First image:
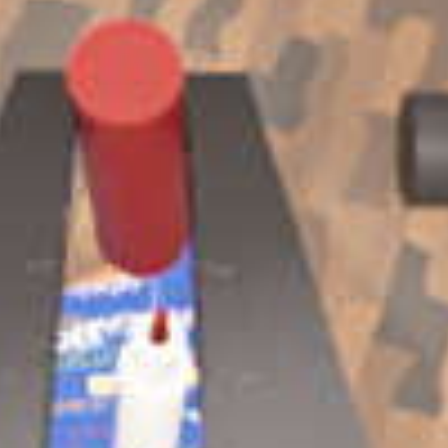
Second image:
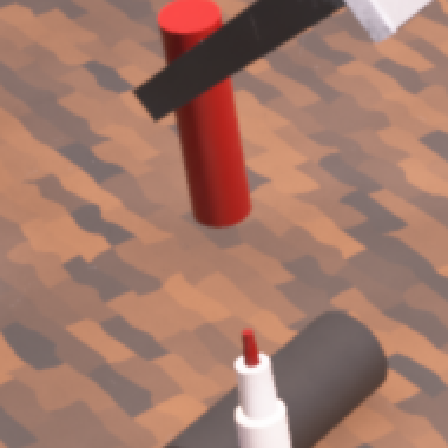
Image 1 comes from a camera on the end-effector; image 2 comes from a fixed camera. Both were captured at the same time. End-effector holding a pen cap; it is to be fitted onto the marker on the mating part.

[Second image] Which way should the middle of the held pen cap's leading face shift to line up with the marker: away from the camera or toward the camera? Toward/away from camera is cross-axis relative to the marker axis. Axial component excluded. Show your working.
The second image: leading end at (222, 210), marker at (247, 331)
The first image: leading end at (142, 233), marker at (161, 315)
Let g be the gap along the axis, d the offset away from the second image's camera, and s the offset to the right in the second image
s ≈ -1.3 mm
In the second image it looks 25.5 mm out along the axis: 0.83 g + 0.56 d = 25.5
In the first image it looks -3.7 mm across the axis (right is positive): 0.65 d + 0.76 s = -3.7
Solving: g = 33.5 mm, d = -4.2 mm
Final answer: away

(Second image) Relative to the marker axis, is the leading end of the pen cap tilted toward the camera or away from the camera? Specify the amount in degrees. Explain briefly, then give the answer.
Leading end at (222, 210)
30 mm back along its center line: (202, 93)
If it were straight, that would be at (202, 85)
The difference has a component of 6.9 px toward the camera
At about 2.45 px/mm, that's 6.9 / 2.45 = 2.8 mm
Its upper end leans asin(2.8 / 30) = 5° that way, so its leading end points away from the camera
Final answer: away, 5 deg

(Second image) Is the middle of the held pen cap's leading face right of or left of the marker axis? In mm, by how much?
left, 1.3 mm

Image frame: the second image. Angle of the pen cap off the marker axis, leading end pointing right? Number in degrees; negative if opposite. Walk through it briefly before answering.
Leading end at (222, 210)
30 mm back along its center line: (202, 93)
If it were straight, that would be at (202, 85)
The difference has a component of 1.3 px left
At about 5.07 px/mm, that's 1.3 / 5.07 = 0.3 mm
Its upper end leans asin(0.3 / 30) = 1° that way, so its leading end points right
Final answer: 1
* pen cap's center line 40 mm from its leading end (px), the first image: (128, 105)
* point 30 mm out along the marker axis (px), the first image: (171, 231)
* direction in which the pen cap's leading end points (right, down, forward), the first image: [0.04, 0.53, 0.85]
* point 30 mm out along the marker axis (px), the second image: (229, 214)
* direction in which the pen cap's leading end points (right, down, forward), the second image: [0.01, 0.78, 0.62]
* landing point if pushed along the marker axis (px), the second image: (243, 343)
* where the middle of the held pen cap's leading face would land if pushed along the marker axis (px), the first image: (134, 327)
